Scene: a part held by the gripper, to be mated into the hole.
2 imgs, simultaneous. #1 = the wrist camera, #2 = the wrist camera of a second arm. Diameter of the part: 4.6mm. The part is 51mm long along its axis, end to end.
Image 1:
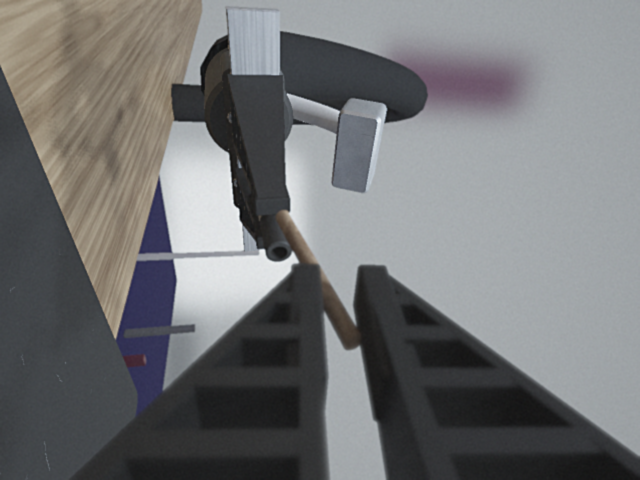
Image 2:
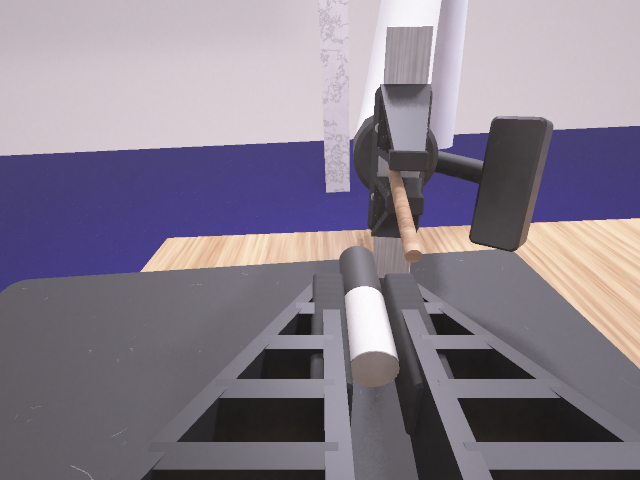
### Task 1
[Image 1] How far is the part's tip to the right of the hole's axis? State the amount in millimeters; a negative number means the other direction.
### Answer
3.8

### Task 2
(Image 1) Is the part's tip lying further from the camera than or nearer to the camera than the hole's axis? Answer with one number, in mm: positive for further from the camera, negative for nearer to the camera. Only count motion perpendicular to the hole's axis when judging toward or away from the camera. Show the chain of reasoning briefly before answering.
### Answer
Image 1: leading end at [282, 216], hole at [279, 253]
Image 2: leading end at [413, 256], hole at [356, 260]
Let g be the gap along the axis, d the offset away from image 1's camera, and s the offset to the right in image 1
s ≈ 3.8 mm
In image 1 it looks -10.8 mm out along the axis: 0.67 g + 0.74 d - 0.02 s = -10.8
In image 2 it looks 15.3 mm across the axis (right is positive): -0.93 d + 0.36 s = 15.3
Solving: g = 0.5 mm, d = -15.0 mm
So: -15.0

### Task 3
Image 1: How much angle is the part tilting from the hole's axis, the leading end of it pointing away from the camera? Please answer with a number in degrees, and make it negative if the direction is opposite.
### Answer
1

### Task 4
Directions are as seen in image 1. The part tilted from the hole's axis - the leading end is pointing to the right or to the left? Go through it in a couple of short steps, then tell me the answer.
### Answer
Leading end at [282, 216]
50 mm back along its center line: [352, 341]
If it were straight, that would be at [318, 355]
The difference has a component of 36.3 px to the right
At about 4.75 px/mm, that's 36.3 / 4.75 = 7.6 mm
Its rear end leans asin(7.6 / 50) = 9° that way, so its leading end points to the left
So: left
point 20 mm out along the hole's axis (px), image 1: [288, 297]
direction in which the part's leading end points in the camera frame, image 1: [-0.37, -0.57, 0.73]
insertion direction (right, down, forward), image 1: [-0.23, -0.63, 0.74]
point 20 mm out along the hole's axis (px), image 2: [350, 226]
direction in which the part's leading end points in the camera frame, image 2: [-0.05, 0.61, -0.79]
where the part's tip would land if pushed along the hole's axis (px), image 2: [413, 257]
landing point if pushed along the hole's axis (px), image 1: [282, 215]
